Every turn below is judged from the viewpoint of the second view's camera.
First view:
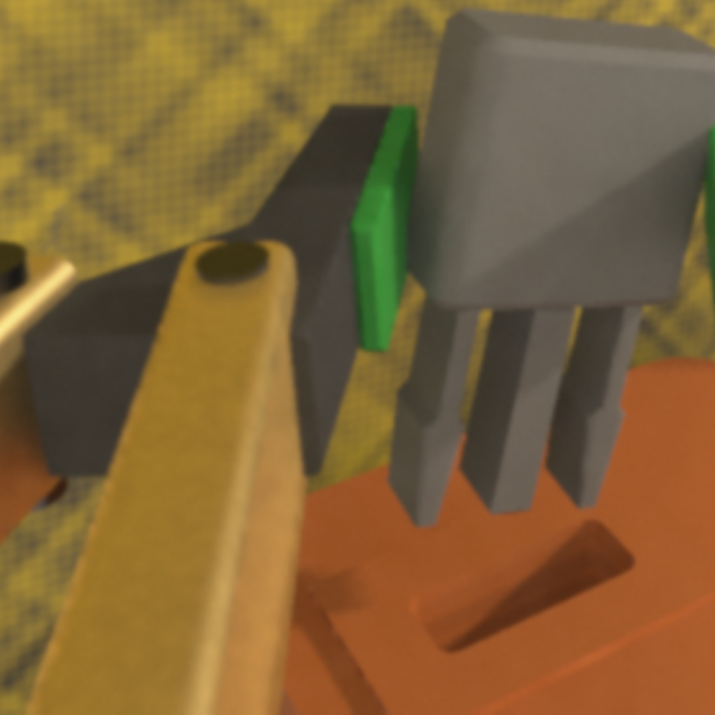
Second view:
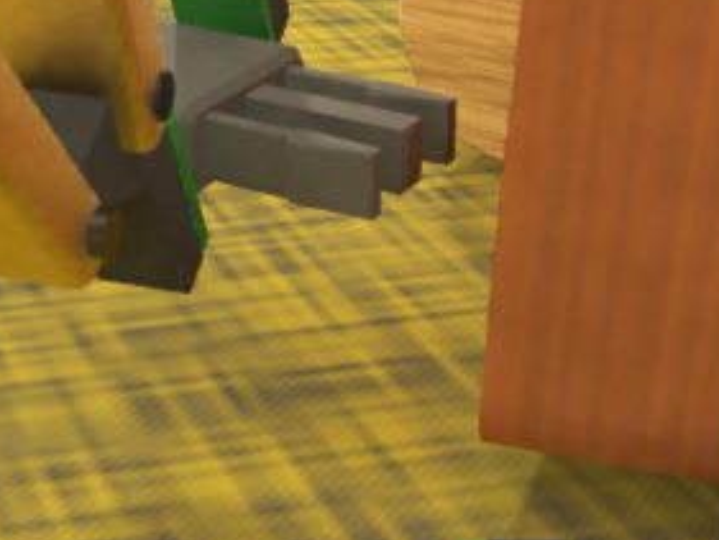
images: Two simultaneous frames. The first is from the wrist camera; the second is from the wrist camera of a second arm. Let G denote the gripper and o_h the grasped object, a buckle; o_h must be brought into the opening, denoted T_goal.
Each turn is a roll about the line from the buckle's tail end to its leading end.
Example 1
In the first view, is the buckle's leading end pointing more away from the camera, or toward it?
away
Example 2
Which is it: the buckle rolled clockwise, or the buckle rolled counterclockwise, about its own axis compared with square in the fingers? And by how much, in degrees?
clockwise, 29.5°
